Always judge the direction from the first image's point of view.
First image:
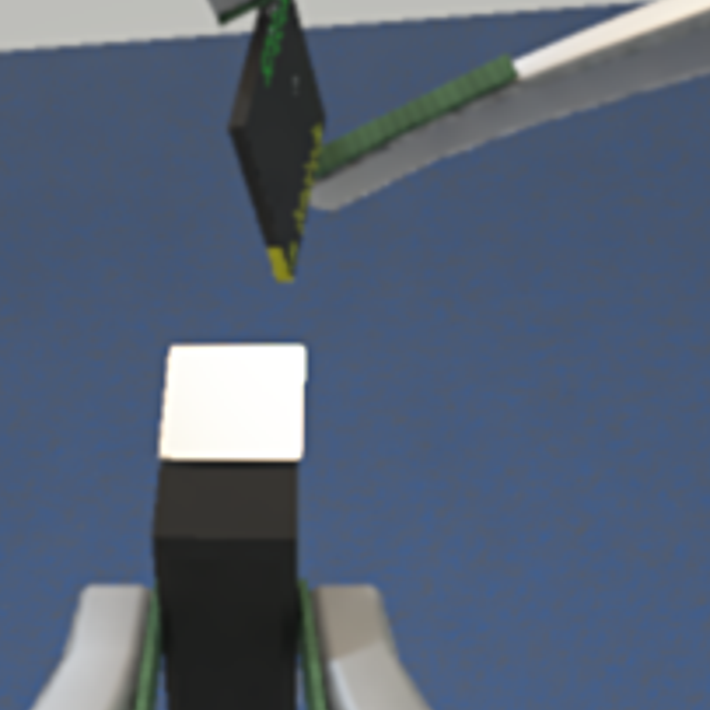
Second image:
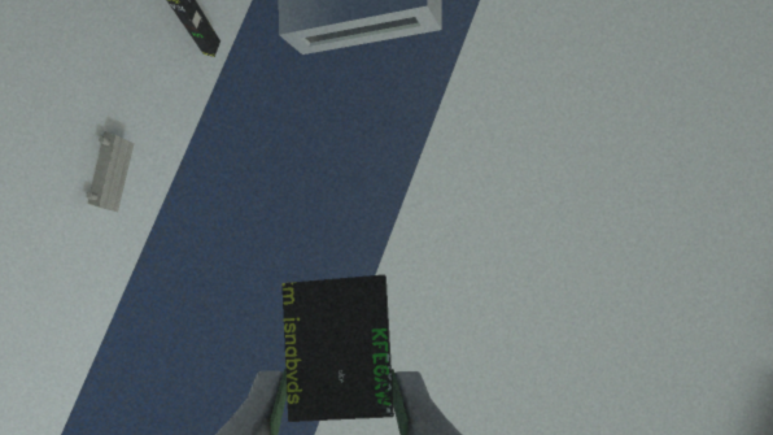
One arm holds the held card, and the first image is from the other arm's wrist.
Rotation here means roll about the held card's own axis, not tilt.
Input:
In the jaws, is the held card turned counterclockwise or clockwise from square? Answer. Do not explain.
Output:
clockwise
